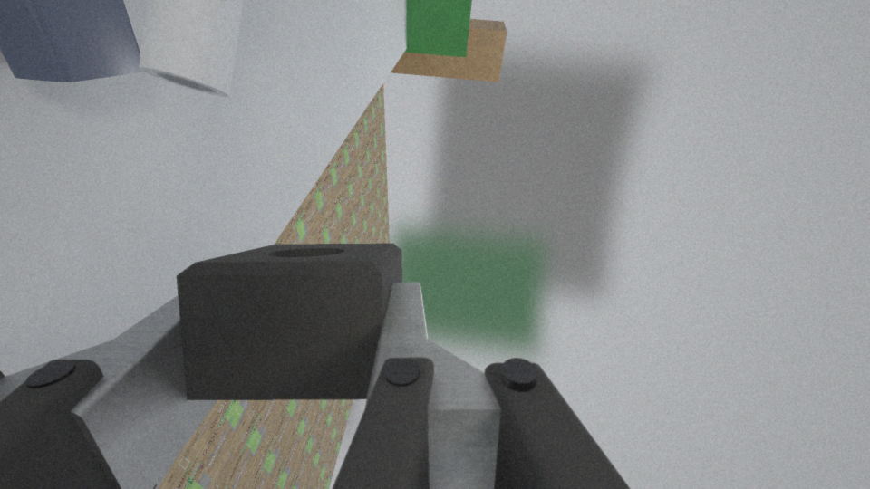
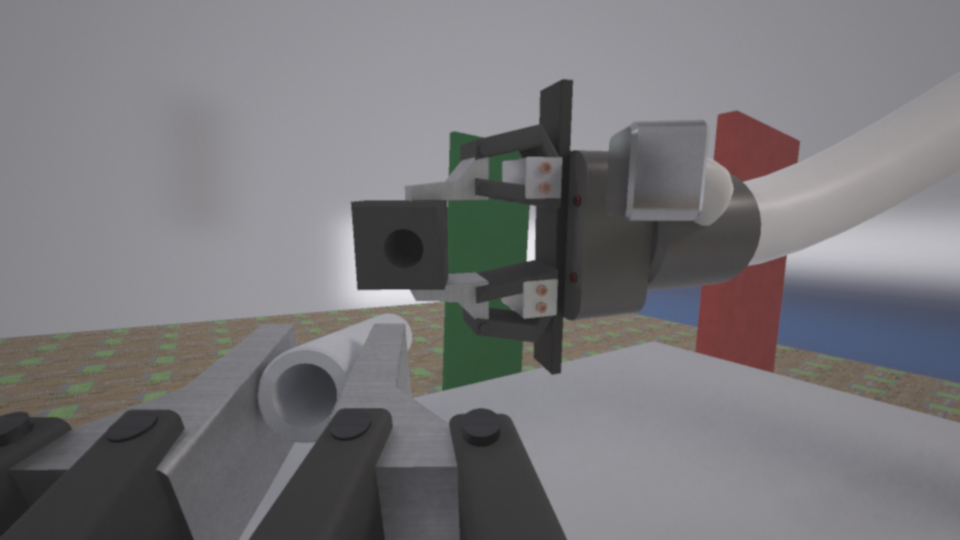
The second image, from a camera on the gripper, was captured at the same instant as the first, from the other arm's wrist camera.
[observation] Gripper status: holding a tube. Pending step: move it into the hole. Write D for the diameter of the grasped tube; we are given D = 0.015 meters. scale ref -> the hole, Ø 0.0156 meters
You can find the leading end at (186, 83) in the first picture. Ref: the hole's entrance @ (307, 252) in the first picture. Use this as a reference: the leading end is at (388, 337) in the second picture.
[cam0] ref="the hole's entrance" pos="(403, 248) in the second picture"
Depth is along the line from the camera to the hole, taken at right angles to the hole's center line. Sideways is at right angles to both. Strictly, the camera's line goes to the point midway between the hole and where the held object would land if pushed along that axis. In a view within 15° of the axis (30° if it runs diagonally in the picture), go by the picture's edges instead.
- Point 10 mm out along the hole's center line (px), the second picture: (398, 253)
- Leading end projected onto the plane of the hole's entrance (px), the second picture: (407, 305)
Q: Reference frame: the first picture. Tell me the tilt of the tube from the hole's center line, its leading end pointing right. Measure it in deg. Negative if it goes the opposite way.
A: -11
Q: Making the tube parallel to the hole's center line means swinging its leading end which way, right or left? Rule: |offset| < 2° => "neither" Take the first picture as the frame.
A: Right
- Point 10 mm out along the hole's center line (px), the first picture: (305, 205)
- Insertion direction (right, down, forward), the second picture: [-0.01, -0.20, 0.98]
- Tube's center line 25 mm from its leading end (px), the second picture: (367, 351)
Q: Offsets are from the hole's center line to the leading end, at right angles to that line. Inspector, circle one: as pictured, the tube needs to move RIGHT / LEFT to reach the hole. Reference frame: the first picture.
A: Right
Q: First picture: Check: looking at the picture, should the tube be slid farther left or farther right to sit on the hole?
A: Farther right
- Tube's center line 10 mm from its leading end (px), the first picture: (193, 32)
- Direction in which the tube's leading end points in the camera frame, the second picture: [-0.03, 0.03, 1.00]
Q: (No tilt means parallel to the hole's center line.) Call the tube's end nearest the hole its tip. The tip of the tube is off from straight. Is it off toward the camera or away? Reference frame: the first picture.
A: away
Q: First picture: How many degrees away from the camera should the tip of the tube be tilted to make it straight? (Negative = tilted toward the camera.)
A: -7°
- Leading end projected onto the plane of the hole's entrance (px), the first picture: (200, 253)
